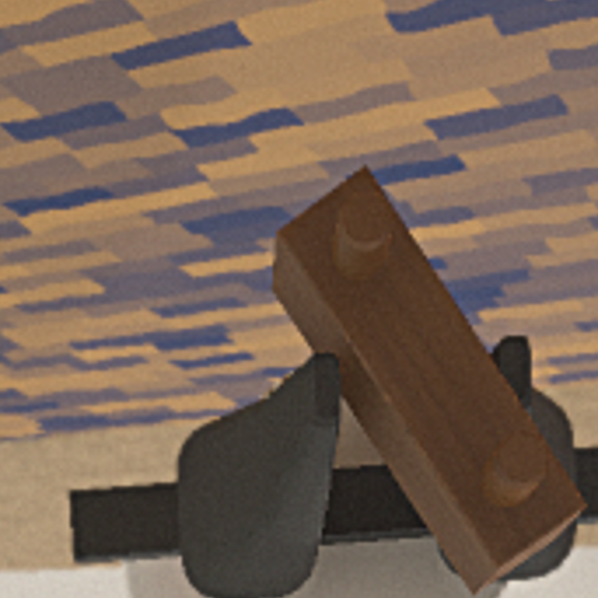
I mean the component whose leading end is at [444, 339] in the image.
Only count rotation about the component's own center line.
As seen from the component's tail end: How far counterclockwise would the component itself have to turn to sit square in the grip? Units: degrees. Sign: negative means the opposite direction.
30.9
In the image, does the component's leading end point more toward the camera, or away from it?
Toward
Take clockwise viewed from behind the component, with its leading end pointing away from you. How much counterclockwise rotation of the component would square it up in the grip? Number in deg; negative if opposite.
30.9
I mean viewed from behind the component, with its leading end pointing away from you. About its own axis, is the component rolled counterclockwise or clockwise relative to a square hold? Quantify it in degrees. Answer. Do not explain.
30.9° clockwise
